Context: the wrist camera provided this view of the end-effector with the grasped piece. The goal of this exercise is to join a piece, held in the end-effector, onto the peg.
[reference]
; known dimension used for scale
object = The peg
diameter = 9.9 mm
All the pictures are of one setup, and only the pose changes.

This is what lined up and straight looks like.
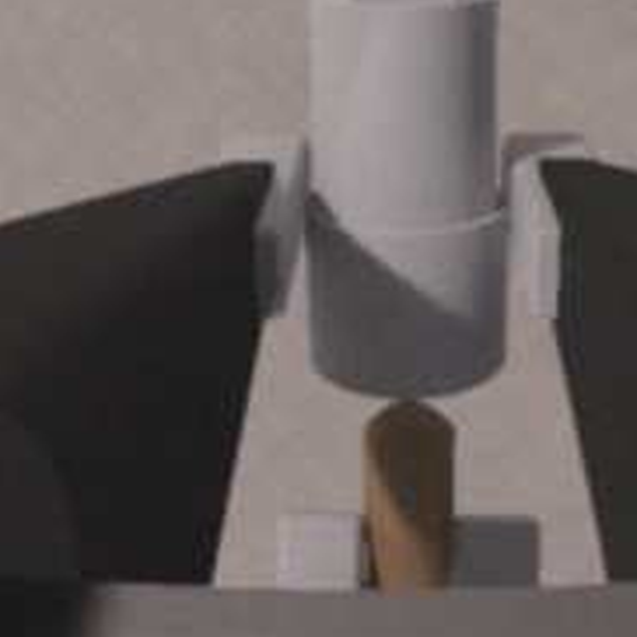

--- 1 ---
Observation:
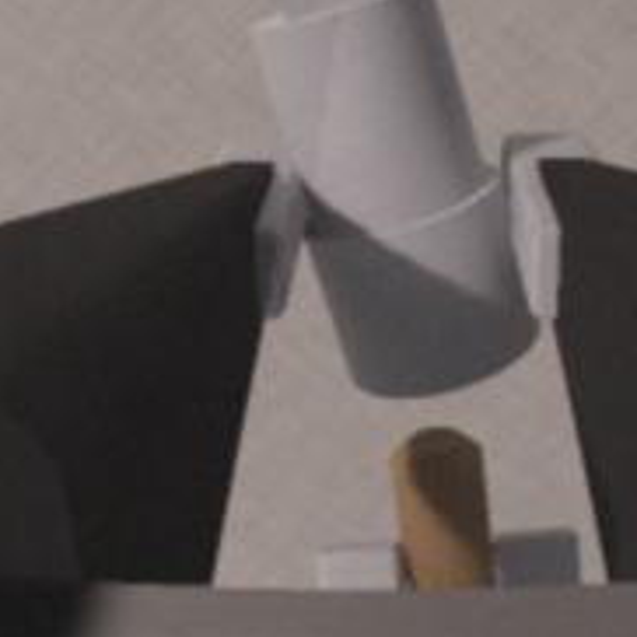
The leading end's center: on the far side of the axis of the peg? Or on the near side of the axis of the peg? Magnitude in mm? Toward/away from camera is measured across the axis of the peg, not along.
Far side, 1 mm
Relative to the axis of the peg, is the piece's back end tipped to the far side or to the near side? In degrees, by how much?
Far side, 1°
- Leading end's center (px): [445, 350]
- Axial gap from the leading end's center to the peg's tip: 9 mm

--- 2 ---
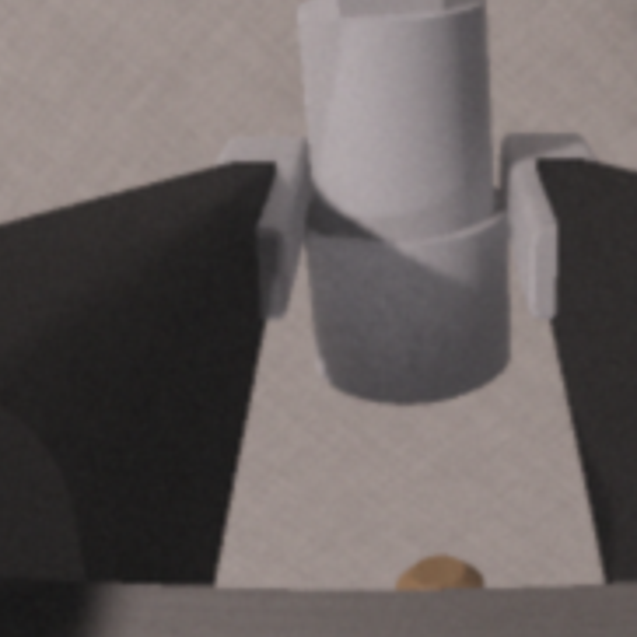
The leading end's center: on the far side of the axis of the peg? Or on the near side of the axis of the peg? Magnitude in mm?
Far side, 4 mm
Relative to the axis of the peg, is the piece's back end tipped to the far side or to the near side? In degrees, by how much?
Near side, 3°
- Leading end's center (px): [413, 356]
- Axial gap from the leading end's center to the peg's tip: 25 mm

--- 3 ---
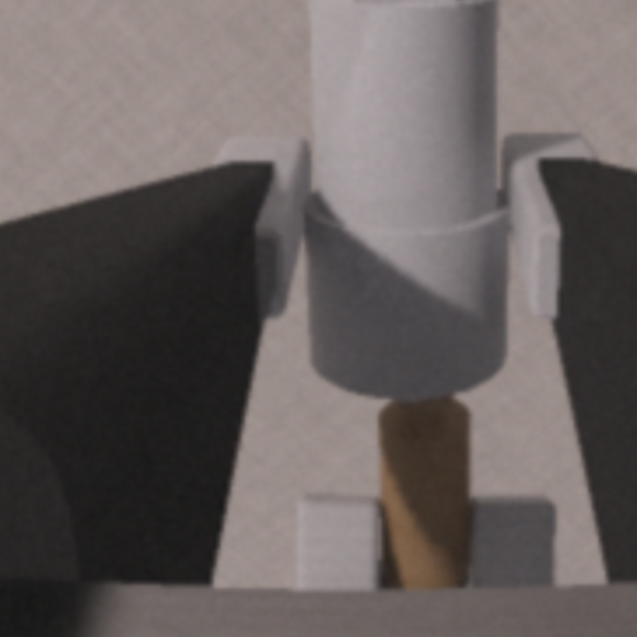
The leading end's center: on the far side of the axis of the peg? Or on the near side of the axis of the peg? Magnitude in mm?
Near side, 1 mm
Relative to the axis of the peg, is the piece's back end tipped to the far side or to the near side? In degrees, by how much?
Far side, 3°
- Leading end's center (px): [408, 356]
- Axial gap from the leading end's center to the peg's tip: 6 mm

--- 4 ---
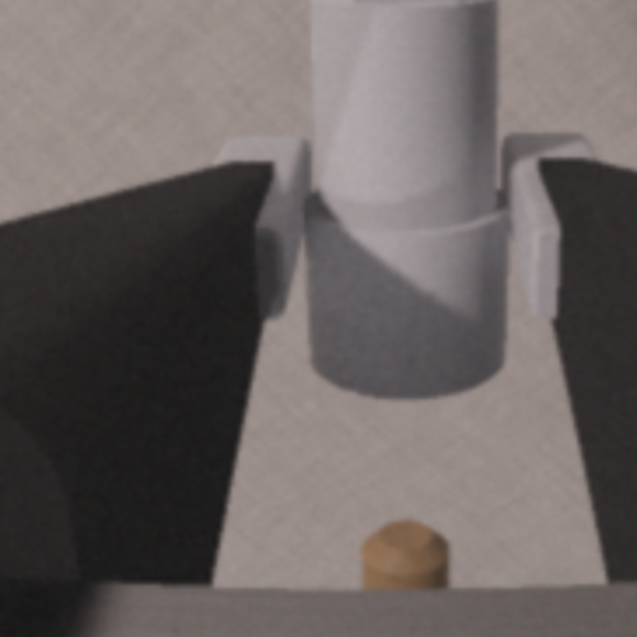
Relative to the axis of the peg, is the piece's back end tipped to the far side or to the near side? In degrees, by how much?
0°
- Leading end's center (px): [407, 356]
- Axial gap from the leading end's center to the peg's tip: 22 mm

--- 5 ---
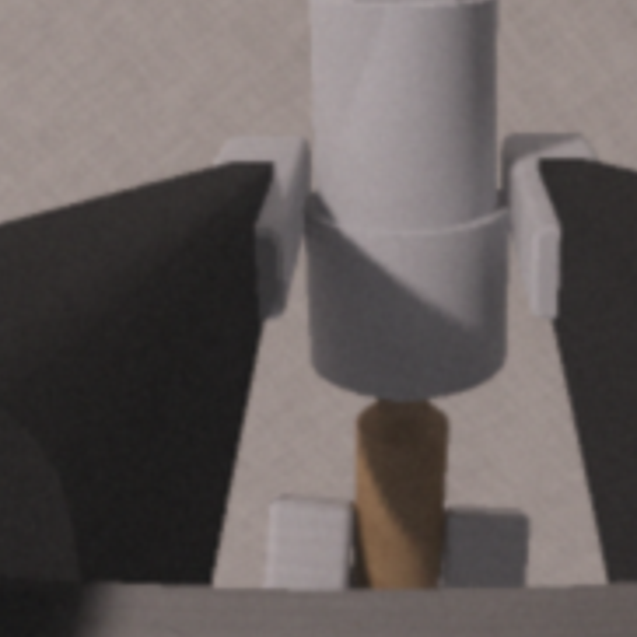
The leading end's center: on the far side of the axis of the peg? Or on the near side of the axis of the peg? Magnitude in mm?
0 mm
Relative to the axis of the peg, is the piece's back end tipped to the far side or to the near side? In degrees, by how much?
Far side, 2°
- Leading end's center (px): [408, 356]
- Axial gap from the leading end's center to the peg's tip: 6 mm

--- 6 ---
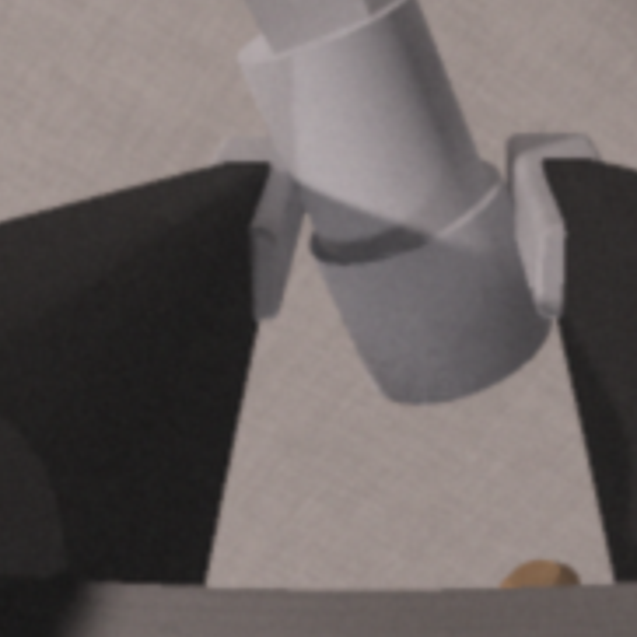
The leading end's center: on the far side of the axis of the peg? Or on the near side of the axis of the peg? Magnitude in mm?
Far side, 1 mm
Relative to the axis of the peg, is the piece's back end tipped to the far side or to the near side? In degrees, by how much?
Near side, 4°
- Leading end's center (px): [461, 346]
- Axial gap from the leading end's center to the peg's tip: 30 mm

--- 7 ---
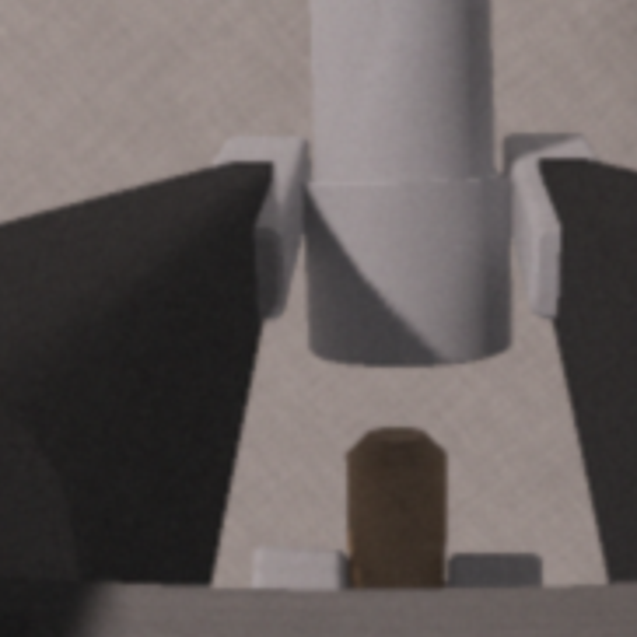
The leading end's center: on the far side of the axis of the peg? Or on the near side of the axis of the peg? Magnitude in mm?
Far side, 3 mm
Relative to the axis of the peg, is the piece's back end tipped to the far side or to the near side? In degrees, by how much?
0°
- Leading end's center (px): [410, 347]
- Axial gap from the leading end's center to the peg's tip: 8 mm
